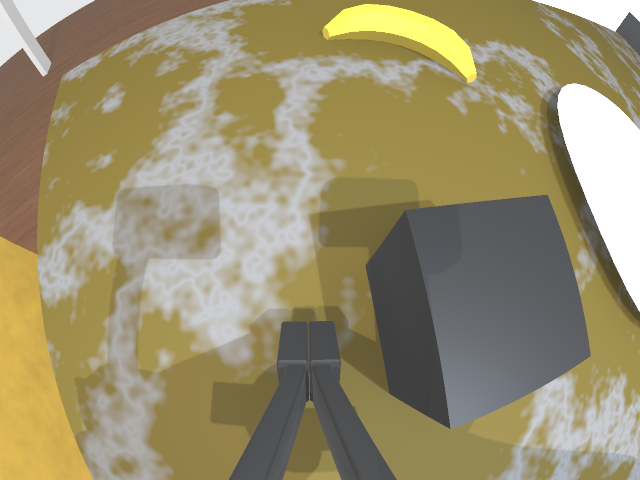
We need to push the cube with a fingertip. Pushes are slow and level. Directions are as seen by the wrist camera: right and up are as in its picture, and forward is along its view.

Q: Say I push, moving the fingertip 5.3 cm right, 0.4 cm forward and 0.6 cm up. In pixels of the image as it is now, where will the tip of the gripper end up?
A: (436, 319)

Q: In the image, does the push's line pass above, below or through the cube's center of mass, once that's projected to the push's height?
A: Through it

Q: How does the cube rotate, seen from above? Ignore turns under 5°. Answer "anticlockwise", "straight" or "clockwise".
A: straight

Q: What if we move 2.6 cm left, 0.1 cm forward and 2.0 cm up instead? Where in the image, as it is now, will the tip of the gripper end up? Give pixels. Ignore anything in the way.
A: (240, 290)

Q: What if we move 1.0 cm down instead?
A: (308, 364)

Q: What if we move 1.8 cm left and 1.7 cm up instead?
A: (261, 298)
